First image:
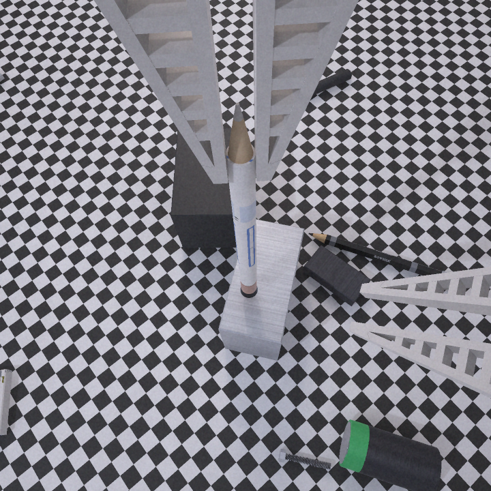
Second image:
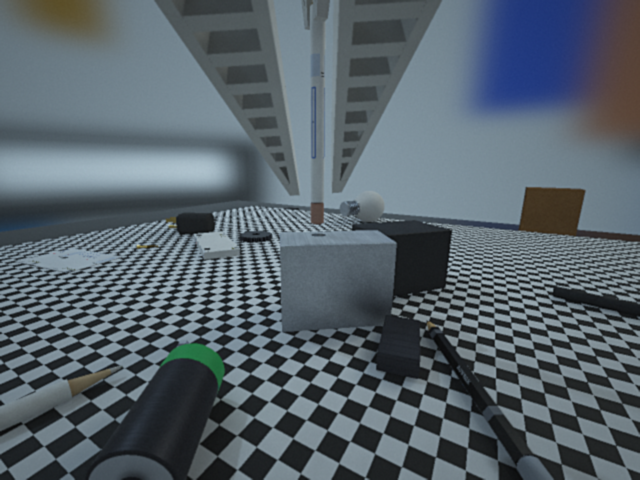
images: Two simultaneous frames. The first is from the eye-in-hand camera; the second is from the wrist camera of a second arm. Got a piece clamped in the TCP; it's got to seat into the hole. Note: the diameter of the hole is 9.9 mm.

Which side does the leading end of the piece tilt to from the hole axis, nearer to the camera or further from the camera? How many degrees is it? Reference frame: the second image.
0°
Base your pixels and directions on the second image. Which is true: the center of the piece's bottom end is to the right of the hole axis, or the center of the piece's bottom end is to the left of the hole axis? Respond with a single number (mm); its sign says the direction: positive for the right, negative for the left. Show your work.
Leading end at [317, 223], hole at [318, 234]
Gap along the axis ≈ 7.8 mm
Pushed straight in, it lands at [317, 235]
Its miss has a component of 1.4 px to the left
Scale that way ≈ 1.5 px/mm
Offset = 1.4 / 1.5 = 0.9 mm
=> -0.9
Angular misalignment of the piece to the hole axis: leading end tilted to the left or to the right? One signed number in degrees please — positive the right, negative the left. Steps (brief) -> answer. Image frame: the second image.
Leading end at [317, 223]
50 mm back along its center line: [317, 144]
If it were straight, that would be at [317, 144]
The difference has a component of 0.4 px to the left
At about 1.61 px/mm, that's 0.4 / 1.61 = 0.2 mm
Its top leans asin(0.2 / 50) = 0° that way
=> 0
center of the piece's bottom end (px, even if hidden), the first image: [248, 286]
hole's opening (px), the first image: [249, 289]
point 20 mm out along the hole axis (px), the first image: [248, 277]
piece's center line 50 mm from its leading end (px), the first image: [246, 251]
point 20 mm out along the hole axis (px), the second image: [318, 205]
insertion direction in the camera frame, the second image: [-0.01, 0.97, 0.23]
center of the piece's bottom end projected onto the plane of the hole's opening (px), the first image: [249, 291]
